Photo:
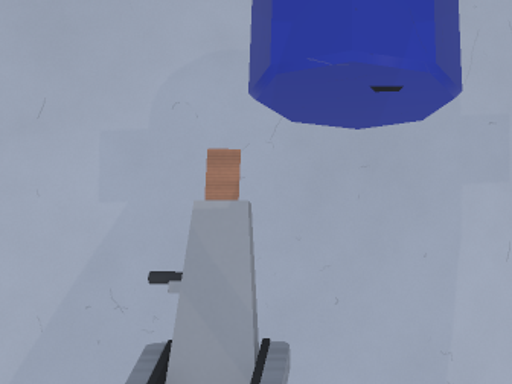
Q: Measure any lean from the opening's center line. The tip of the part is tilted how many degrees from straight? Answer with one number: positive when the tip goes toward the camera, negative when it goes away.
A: +5°
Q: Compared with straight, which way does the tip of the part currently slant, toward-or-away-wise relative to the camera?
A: Toward the camera
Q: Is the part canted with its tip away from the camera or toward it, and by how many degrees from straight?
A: Tip toward the camera, 5°
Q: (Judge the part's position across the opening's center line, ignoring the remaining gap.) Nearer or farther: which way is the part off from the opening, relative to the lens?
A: Nearer
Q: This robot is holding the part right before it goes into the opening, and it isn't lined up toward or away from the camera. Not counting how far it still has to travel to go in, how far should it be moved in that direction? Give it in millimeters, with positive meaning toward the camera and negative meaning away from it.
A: -10.6 mm
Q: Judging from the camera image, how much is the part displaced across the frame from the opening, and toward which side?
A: 28.6 mm toward the left
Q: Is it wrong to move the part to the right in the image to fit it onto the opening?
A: No
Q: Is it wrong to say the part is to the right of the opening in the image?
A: Yes
